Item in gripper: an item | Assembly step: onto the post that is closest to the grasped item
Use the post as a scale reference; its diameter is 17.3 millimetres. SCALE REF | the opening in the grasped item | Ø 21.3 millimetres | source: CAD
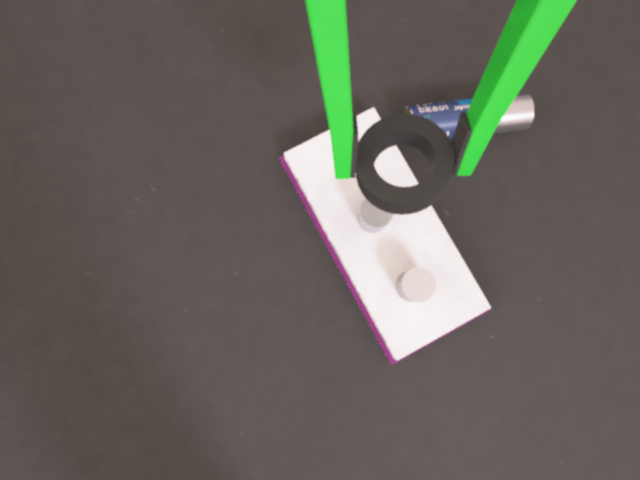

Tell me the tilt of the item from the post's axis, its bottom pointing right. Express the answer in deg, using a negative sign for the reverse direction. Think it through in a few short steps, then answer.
Bottom at (401, 171)
10 mm back along its center line: (403, 160)
If it were straight, that would be at (406, 162)
The difference has a component of 2.9 px left
At about 2.83 px/mm, that's 2.9 / 2.83 = 1.0 mm
Its top leans asin(1.0 / 10) = 6° that way, so its bottom points right
So: +6

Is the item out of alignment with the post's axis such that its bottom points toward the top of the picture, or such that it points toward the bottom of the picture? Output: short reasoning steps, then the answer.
Bottom at (401, 171)
10 mm back along its center line: (403, 160)
If it were straight, that would be at (406, 162)
The difference has a component of 2.7 px toward the top of the picture
At about 2.73 px/mm, that's 2.7 / 2.73 = 1.0 mm
Its top leans asin(1.0 / 10) = 6° that way, so its bottom points toward the bottom of the picture
So: down
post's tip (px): (377, 210)
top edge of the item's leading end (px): (400, 129)
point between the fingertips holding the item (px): (401, 167)
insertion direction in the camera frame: [0.00, 0.15, 0.99]
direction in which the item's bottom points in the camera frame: [0.10, 0.25, 0.96]

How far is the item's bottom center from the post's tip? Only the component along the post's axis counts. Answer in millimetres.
Can't tell exactly when looking along the axis: about 43 to 68 mm. A side view would help.
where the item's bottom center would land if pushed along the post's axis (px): (379, 207)
